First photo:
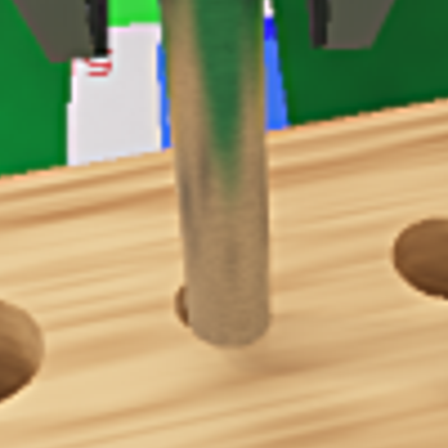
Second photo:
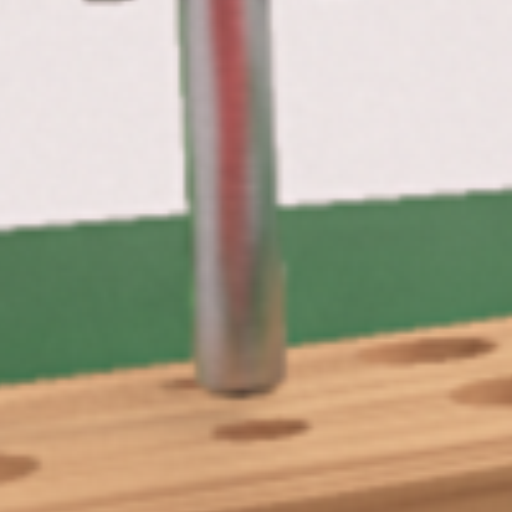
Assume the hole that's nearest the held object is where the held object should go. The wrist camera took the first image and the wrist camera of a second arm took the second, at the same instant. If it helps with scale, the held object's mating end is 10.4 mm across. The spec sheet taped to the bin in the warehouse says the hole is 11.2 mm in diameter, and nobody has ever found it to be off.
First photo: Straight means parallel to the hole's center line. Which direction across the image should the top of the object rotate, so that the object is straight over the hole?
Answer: Right

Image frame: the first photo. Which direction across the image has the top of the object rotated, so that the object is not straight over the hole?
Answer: Left

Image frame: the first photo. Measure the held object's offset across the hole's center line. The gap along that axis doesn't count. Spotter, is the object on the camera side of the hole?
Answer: Yes

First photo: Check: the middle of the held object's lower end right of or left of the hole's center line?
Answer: Right

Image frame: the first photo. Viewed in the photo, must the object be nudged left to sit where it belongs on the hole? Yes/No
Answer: Yes
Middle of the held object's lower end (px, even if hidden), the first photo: (230, 324)
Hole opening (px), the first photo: (217, 303)
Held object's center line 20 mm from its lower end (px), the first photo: (223, 203)
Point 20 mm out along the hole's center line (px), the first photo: (216, 186)
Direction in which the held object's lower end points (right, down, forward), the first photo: [0.04, 0.63, 0.77]
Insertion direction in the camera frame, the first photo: [-0.01, 0.63, 0.78]
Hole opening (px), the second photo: (260, 429)
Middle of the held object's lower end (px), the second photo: (241, 391)
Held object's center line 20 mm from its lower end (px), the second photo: (233, 212)
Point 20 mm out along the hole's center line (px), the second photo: (244, 246)
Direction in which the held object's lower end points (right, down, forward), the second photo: [0.05, 0.99, 0.15]
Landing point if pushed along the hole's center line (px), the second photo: (243, 419)
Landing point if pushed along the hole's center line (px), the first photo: (230, 341)
